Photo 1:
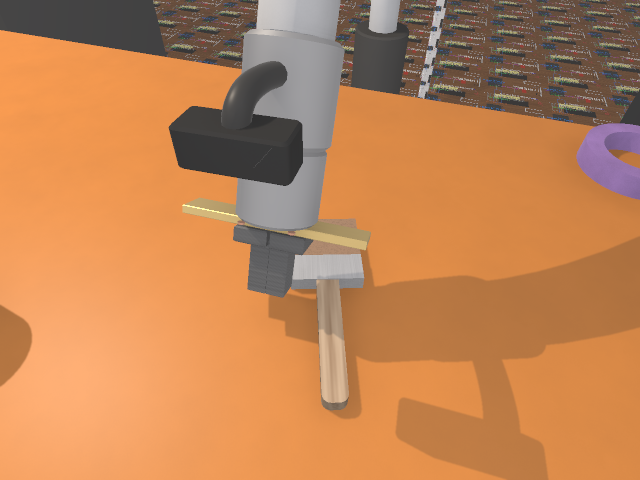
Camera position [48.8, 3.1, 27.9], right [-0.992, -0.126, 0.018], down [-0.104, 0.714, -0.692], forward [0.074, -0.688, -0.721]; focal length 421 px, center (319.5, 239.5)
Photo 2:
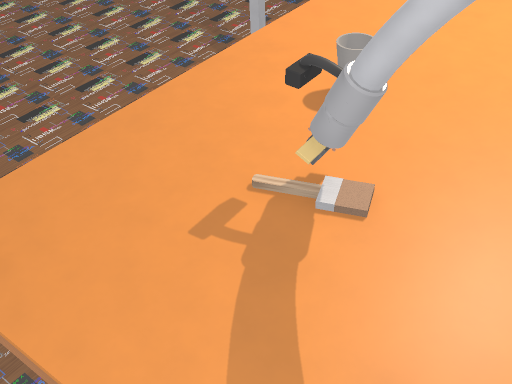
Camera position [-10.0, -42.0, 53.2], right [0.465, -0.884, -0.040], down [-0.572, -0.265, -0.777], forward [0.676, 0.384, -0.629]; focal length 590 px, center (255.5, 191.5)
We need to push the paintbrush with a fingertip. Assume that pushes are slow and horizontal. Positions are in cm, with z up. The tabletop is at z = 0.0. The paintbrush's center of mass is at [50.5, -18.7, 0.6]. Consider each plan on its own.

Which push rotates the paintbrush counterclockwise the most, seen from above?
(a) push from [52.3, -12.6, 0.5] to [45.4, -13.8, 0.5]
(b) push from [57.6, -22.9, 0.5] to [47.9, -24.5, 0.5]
(a)

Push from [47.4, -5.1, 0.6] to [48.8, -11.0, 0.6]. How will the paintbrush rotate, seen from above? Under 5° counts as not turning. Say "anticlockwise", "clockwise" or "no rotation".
no rotation

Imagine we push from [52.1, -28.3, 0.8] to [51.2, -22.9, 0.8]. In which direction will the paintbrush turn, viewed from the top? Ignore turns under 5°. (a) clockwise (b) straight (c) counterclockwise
b

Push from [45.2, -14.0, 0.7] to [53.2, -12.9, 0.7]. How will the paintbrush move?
It slides, and turns clockwise by about 35° (seen from above).

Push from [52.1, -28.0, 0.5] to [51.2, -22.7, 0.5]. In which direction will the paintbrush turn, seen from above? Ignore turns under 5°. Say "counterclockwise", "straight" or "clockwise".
straight

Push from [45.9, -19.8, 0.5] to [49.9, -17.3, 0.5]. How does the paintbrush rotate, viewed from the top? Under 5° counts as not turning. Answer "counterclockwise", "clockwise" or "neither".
clockwise

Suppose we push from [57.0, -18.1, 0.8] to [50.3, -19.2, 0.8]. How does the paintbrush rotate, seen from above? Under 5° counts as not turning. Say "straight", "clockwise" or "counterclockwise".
clockwise

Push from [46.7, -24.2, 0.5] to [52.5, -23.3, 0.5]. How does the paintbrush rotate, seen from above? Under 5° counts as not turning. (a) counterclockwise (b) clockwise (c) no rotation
a

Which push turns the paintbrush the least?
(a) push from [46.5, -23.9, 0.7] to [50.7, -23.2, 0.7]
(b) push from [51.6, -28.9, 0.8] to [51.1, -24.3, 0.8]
(b)
